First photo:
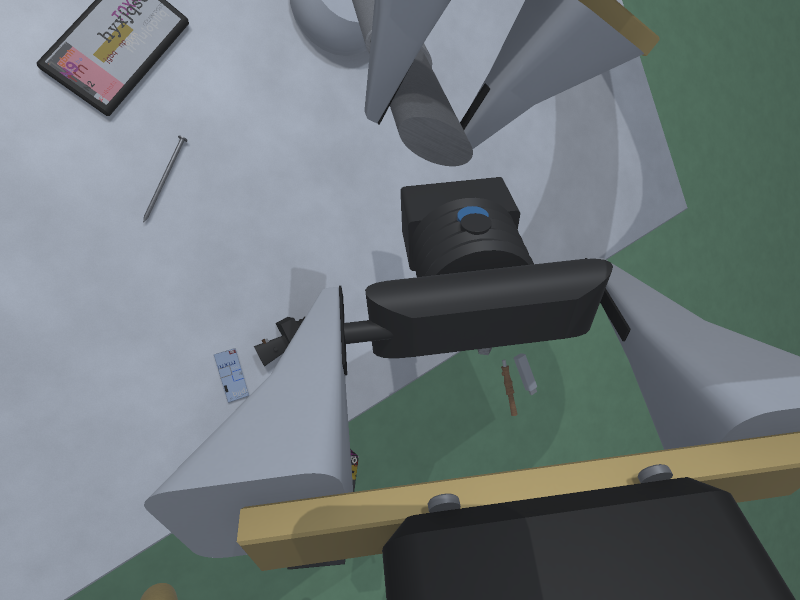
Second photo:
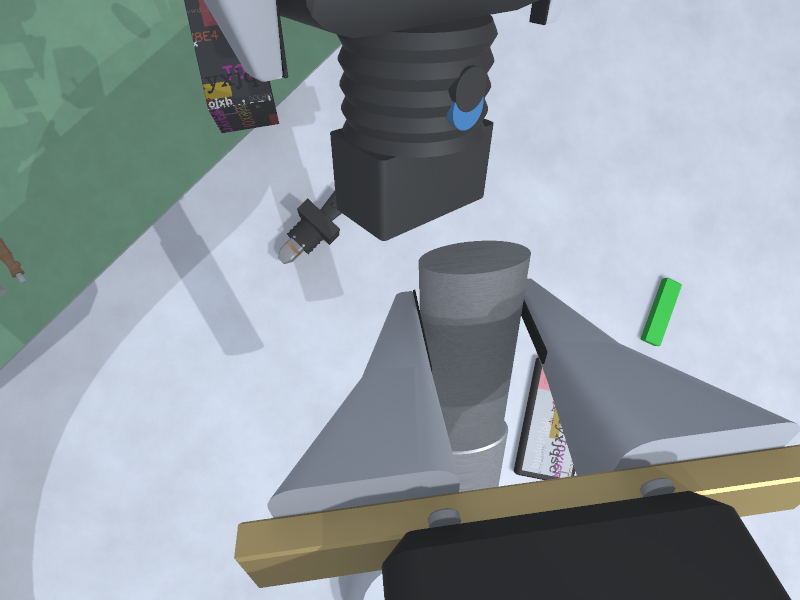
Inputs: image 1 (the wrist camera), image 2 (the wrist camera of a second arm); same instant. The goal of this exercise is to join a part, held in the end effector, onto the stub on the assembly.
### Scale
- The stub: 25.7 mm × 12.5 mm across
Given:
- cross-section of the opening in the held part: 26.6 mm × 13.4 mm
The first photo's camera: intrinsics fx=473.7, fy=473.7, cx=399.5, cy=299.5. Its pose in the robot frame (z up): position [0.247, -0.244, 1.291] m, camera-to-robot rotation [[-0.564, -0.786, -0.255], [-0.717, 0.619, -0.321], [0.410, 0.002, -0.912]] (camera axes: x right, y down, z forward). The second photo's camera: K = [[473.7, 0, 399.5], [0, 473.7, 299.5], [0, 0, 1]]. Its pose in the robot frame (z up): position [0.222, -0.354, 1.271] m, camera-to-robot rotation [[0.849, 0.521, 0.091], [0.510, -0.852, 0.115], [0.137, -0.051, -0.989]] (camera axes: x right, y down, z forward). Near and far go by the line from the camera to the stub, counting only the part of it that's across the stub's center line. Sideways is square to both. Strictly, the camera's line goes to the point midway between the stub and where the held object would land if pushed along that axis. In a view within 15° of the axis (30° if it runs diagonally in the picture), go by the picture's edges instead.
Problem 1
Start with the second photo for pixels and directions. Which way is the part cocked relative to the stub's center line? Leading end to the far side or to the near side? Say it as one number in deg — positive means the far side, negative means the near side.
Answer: 0.0

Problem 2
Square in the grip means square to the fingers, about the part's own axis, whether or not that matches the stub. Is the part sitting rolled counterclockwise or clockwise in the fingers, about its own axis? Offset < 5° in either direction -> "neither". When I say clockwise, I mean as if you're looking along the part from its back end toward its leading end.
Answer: neither

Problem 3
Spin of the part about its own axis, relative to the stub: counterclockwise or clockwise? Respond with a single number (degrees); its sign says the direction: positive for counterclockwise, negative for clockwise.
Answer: 32.7

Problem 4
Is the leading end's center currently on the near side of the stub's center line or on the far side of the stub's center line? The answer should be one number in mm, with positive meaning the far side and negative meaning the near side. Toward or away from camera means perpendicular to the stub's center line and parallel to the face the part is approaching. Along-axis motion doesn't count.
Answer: 10.6

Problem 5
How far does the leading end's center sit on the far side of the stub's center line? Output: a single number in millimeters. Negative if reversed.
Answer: 10.6

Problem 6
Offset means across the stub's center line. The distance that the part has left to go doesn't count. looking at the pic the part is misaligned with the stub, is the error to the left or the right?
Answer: to the left

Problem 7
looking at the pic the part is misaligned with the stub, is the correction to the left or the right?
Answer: to the right

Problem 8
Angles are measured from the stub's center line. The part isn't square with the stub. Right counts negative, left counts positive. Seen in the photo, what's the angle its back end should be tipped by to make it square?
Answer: 3.2°

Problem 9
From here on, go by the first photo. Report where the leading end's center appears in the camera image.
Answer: (450, 206)

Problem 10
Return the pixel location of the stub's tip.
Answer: (437, 142)

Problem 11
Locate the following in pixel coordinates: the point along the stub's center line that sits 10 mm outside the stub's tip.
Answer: (444, 160)

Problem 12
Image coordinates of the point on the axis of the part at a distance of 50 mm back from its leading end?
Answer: (491, 325)

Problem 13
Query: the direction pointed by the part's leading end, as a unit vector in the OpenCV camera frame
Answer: [-0.12, -0.71, 0.70]

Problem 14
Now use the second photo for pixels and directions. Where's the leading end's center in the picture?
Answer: (411, 203)

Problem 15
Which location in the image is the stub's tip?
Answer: (474, 256)

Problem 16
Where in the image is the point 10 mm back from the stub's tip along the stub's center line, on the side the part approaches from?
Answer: (477, 218)

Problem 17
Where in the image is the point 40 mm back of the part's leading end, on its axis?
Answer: (417, 4)

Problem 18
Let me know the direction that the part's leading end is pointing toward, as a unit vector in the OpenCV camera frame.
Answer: [-0.01, 0.76, 0.65]

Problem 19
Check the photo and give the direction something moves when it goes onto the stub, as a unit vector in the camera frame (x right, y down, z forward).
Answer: [0.05, 0.76, 0.65]

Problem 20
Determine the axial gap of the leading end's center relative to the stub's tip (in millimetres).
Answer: 7.7 mm

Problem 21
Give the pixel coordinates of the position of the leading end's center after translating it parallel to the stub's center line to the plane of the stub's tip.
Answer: (412, 231)

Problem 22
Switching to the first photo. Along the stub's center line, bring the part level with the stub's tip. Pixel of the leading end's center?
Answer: (445, 192)

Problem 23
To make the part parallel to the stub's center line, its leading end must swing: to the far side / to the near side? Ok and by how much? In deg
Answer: near side, 2.9°

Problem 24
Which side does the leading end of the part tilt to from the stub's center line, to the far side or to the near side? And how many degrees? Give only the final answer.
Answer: far side, 2.9°
